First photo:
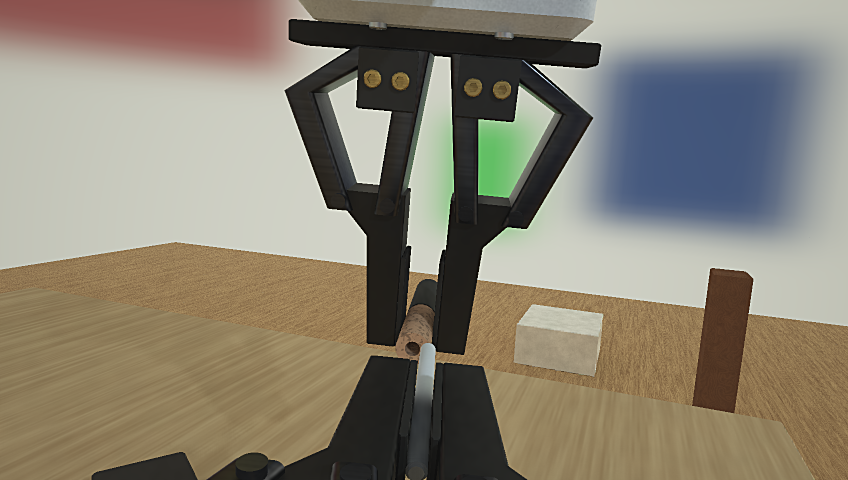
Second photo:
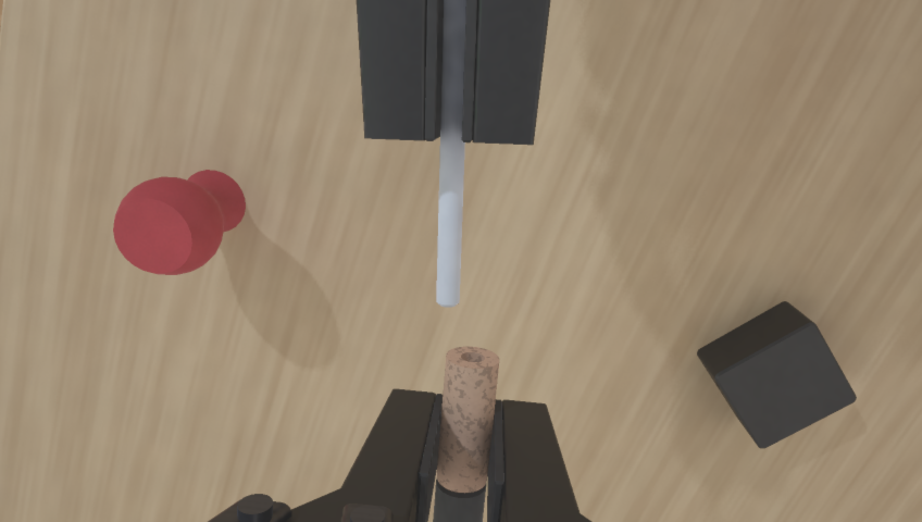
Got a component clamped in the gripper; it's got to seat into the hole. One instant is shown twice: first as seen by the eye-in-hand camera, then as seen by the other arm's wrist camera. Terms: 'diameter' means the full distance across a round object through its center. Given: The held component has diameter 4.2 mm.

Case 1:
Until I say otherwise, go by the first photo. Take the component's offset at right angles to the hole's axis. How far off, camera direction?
7 mm too close to the camera.
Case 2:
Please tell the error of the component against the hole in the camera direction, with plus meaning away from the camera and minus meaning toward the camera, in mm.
-7 mm
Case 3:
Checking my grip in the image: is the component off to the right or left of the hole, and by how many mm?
Right, 4 mm
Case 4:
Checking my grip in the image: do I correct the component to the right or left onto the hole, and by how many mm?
Left, 4 mm
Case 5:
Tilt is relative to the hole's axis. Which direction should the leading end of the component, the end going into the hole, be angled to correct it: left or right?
right
